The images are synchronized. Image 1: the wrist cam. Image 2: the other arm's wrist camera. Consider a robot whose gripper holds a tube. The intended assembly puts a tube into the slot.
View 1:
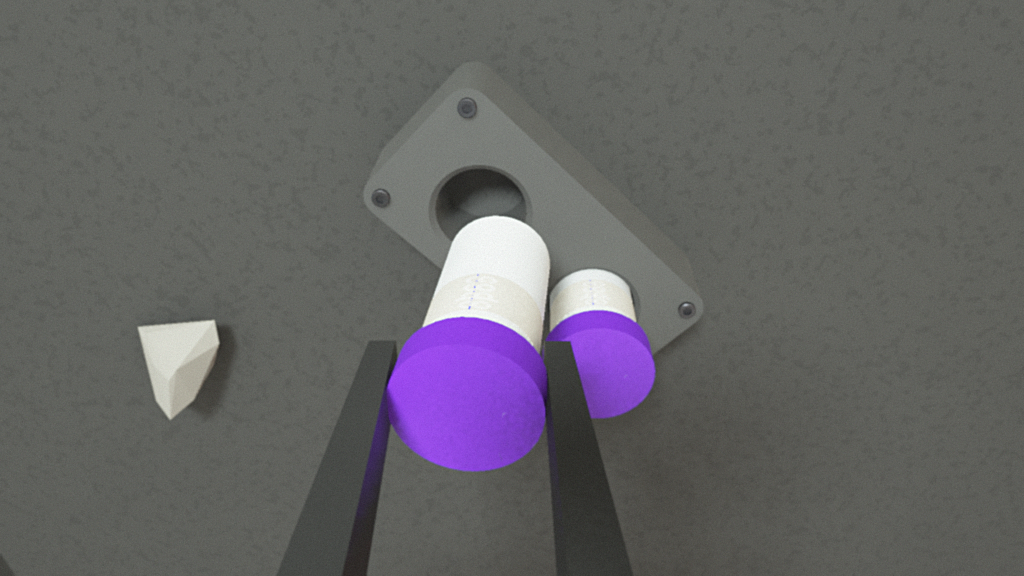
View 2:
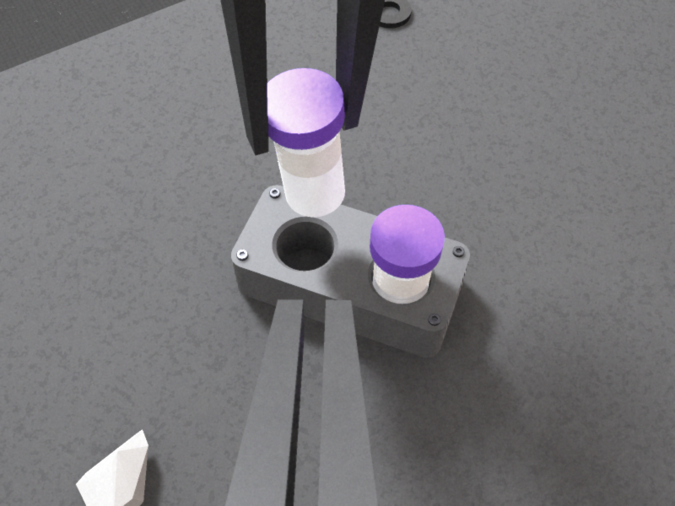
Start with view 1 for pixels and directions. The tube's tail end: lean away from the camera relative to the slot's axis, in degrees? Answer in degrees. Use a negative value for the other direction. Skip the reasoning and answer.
1
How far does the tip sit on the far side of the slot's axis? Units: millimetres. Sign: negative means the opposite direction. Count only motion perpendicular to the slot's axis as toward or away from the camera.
-3.2
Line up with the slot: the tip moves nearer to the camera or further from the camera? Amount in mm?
further, 3.2 mm
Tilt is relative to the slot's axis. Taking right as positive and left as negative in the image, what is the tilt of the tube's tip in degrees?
4°
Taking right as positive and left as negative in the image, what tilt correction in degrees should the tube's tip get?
-4°
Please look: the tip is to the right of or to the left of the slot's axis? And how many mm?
right, 6.4 mm
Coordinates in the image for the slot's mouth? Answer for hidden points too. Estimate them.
x=480, y=213
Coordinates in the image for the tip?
x=499, y=260
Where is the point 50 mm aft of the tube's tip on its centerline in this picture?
x=470, y=384
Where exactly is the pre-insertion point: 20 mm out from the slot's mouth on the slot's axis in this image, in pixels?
x=475, y=246
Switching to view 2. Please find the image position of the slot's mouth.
x=305, y=243
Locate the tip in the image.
x=315, y=193
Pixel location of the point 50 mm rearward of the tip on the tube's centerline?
x=303, y=114
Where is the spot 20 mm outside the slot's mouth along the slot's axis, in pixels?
x=303, y=218
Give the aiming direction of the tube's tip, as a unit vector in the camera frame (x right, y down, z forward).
[0.05, 0.50, 0.86]
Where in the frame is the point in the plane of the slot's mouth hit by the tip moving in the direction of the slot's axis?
x=317, y=234
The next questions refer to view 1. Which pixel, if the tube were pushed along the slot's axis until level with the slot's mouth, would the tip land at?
x=504, y=206
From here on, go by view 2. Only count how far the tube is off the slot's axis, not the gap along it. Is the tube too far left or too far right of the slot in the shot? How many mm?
Right, 5.5 mm
